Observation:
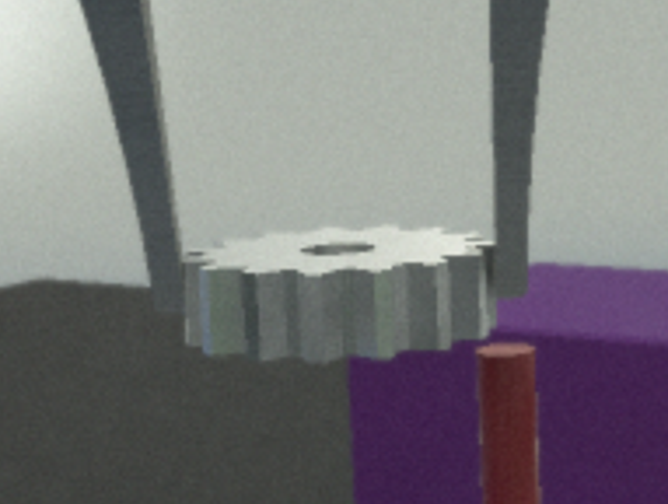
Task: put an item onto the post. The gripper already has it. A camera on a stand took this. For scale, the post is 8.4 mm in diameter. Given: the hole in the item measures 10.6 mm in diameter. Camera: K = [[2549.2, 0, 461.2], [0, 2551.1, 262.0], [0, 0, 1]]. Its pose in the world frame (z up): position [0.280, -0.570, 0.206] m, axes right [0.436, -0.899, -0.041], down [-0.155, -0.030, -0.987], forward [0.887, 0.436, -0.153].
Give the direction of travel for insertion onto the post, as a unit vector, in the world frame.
[0.00, 0.00, -1.00]

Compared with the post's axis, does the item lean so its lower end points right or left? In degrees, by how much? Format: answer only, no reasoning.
0°

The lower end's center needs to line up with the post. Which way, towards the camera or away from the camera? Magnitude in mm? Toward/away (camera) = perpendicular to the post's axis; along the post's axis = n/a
Can't tell exactly from this view: probably between 10.0 mm away and 22.0 mm away. I'd look again from closer, or from another side.

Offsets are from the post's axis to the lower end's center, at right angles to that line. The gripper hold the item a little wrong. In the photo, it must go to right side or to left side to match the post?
Right side

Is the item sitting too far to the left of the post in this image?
Yes

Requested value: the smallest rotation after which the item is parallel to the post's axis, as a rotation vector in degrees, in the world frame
[0, 0, 0]

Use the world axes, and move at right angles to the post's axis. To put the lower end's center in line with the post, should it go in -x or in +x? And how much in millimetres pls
+x, 23.1 mm

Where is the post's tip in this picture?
[505, 349]

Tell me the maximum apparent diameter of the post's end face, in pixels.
58 px

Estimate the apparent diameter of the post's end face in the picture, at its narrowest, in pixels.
11 px

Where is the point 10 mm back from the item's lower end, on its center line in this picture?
[338, 260]

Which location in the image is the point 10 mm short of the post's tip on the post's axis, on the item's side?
[502, 281]

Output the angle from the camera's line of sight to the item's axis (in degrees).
80°

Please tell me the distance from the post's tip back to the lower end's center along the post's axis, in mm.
6.2 mm

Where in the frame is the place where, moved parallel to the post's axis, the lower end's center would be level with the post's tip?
[344, 376]

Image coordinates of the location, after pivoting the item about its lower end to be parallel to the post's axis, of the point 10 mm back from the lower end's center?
[338, 260]
